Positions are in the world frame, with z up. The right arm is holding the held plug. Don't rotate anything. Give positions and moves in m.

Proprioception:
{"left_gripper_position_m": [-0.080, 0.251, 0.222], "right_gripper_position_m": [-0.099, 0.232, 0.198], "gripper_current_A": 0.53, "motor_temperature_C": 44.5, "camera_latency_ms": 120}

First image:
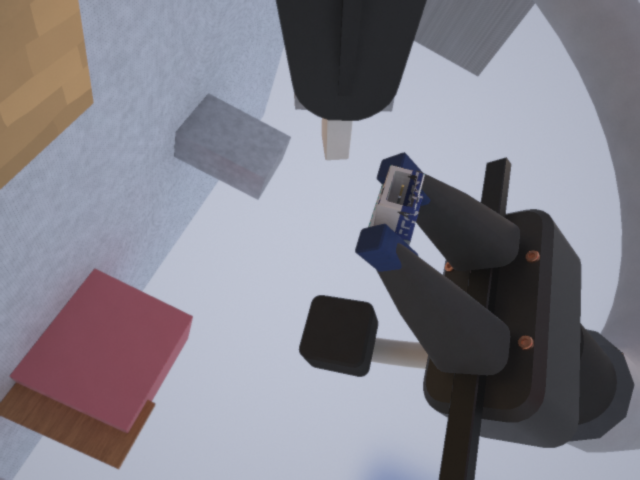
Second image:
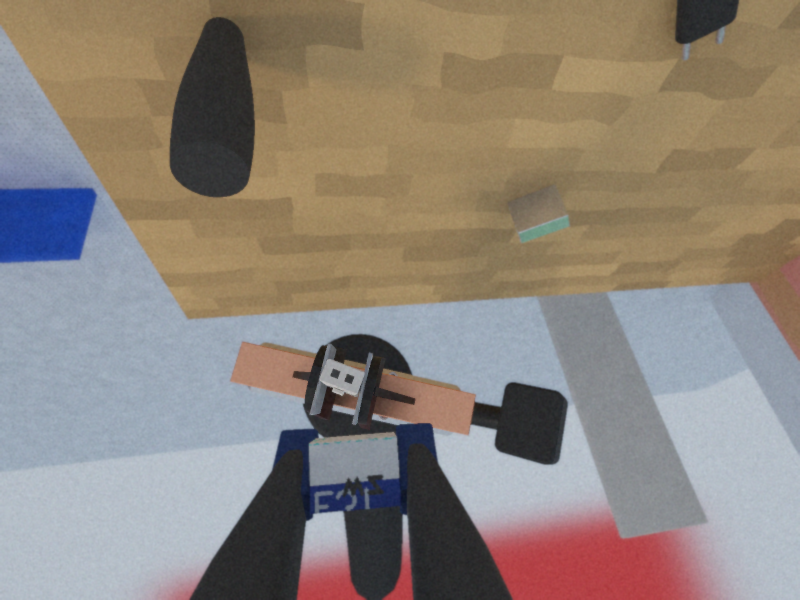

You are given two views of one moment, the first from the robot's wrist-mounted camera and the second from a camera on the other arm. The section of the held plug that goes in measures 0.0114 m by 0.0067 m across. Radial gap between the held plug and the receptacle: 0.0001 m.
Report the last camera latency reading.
120 ms
